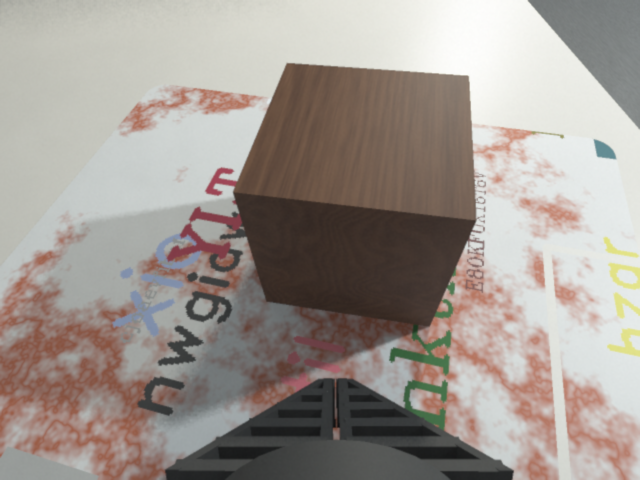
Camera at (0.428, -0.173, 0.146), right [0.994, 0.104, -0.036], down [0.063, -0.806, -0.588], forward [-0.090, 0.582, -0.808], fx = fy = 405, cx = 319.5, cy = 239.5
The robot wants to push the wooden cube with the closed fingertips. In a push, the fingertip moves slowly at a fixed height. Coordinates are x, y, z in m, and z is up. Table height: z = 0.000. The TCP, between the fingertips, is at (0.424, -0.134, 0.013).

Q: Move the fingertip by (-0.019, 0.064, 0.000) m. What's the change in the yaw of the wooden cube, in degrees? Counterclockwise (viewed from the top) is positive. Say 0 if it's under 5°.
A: -30

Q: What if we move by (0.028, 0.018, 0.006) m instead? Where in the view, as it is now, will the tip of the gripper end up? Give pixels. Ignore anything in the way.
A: (424, 329)

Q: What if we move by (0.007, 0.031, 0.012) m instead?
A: (362, 283)

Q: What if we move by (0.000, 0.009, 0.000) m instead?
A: (337, 357)

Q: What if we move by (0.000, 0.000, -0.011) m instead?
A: (335, 392)
